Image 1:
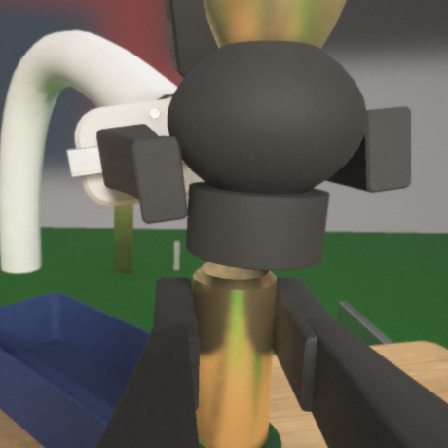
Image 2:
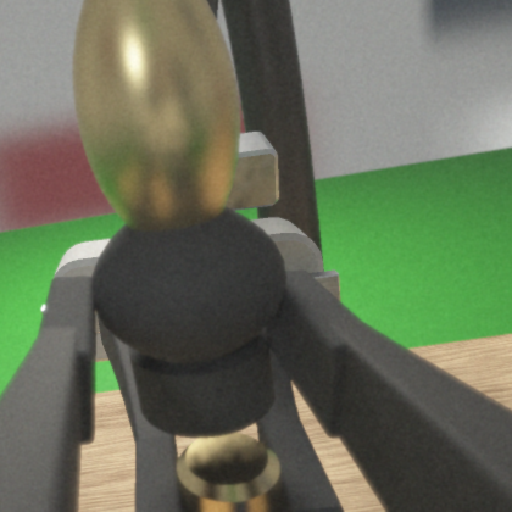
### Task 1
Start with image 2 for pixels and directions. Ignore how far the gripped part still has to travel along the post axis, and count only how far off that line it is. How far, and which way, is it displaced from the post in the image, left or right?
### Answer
3 mm left
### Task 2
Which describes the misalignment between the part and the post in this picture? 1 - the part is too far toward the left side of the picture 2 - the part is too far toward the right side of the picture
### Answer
1
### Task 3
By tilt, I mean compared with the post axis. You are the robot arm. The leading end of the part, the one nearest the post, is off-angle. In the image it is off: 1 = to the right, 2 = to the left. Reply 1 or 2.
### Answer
1
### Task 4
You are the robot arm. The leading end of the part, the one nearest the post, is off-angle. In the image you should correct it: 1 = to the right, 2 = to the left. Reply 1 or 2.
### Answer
2
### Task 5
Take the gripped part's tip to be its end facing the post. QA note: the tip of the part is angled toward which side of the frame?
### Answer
Right
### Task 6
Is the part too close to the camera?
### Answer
No.
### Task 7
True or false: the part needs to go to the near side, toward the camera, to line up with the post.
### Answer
True
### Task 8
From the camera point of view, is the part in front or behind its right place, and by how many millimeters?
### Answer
Behind, 11 mm
